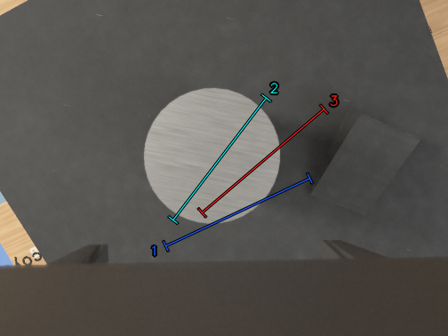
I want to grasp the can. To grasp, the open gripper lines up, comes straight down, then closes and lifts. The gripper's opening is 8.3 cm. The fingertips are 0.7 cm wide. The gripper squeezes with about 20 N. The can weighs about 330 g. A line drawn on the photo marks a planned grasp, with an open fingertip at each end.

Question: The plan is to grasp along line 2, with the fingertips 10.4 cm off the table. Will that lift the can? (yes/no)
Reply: yes
